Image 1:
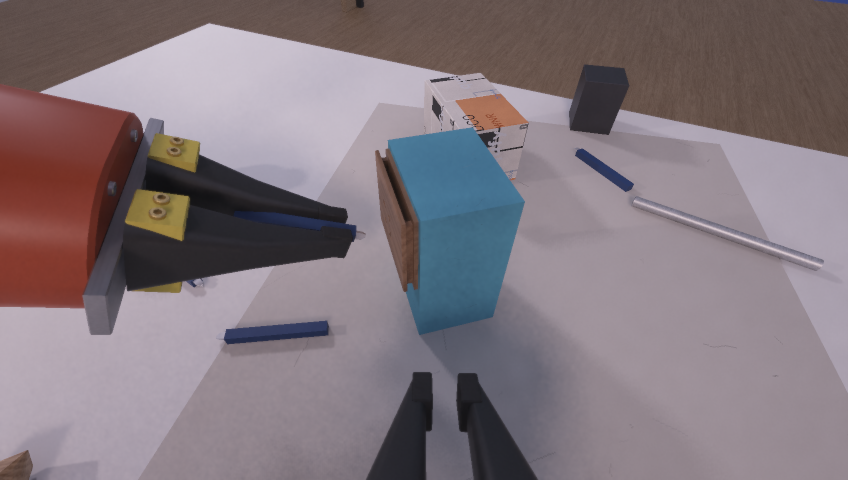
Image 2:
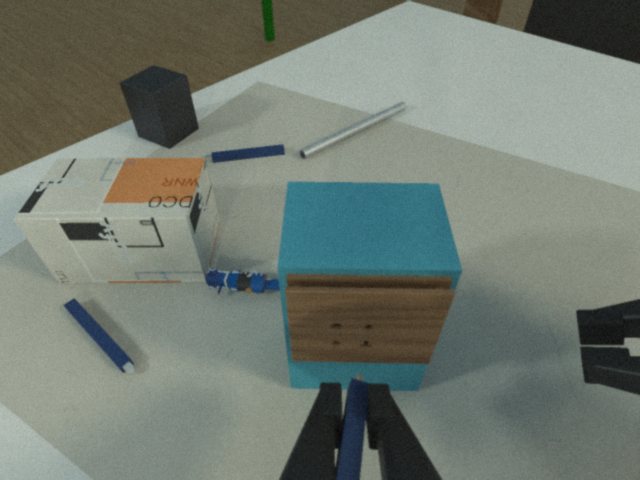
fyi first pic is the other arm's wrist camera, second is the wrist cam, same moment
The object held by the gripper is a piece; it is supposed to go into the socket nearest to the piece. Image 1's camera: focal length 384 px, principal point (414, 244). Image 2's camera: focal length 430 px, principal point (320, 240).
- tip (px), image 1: (365, 235)
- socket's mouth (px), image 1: (390, 234)
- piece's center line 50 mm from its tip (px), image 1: (262, 219)
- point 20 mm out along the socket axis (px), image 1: (351, 242)
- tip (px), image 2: (359, 374)
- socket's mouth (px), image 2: (365, 344)
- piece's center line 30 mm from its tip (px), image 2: (350, 448)
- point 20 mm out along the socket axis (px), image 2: (368, 395)
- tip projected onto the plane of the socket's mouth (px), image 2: (358, 343)
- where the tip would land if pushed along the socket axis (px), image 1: (389, 230)
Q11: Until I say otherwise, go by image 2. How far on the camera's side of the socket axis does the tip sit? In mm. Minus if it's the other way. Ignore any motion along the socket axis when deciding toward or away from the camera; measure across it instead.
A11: 0.3
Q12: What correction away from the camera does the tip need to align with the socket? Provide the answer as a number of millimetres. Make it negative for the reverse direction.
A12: 0.3
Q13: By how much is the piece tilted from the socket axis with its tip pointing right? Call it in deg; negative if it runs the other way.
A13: 7
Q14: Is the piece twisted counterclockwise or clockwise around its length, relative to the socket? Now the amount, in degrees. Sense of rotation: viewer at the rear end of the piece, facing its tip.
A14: Unclear from this view: probably between 22° clockwise and 18° counterclockwise. A closer look or another angle would help.
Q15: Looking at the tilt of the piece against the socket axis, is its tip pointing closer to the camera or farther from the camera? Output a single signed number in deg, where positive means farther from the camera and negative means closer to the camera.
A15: 19
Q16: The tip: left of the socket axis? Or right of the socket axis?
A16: left
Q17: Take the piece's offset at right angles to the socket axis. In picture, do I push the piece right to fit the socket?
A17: Yes
